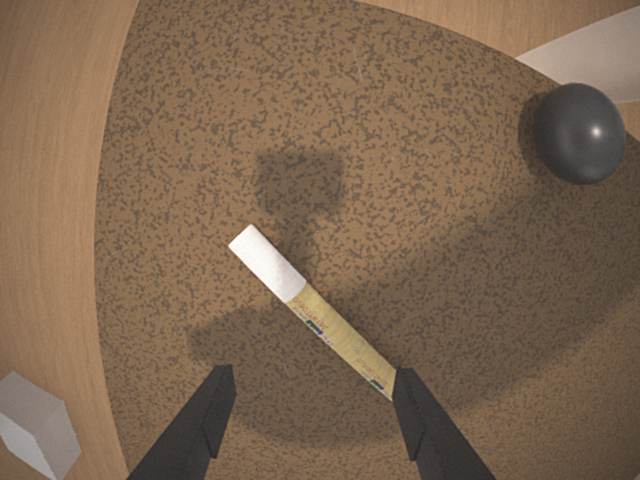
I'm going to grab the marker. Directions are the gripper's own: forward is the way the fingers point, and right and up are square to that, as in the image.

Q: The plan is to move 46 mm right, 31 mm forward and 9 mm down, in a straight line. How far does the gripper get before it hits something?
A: All the way
